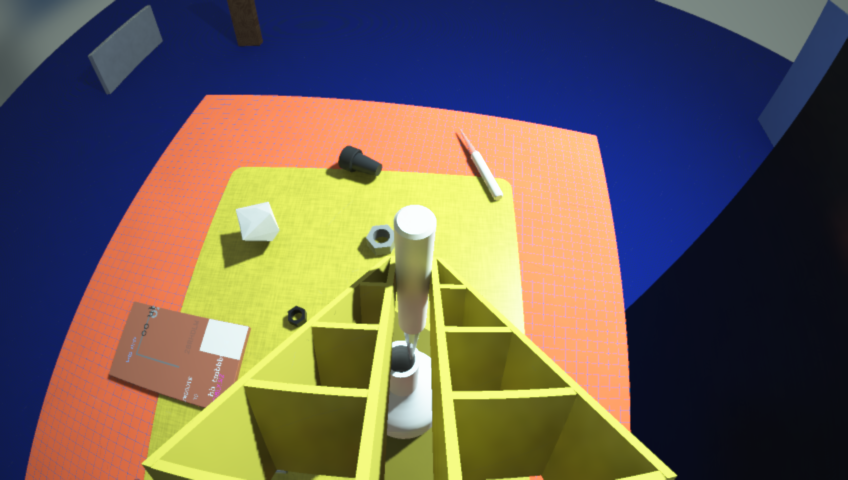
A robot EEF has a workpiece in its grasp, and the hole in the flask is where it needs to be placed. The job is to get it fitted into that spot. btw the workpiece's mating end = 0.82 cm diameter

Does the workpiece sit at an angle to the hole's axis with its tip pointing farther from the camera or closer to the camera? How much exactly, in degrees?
0.1° closer
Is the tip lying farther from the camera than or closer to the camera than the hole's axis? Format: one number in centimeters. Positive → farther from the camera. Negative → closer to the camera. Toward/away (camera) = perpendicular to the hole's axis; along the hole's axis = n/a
0.02
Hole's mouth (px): (400, 358)
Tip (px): (411, 358)
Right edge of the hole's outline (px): (415, 358)
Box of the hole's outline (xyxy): [386, 345, 415, 372]
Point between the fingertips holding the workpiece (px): (413, 272)
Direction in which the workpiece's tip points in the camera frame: [-0.05, 0.55, 0.84]
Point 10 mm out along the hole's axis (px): (400, 353)
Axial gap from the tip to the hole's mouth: 0.02 cm
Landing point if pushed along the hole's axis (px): (411, 358)
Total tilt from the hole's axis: 0.1°
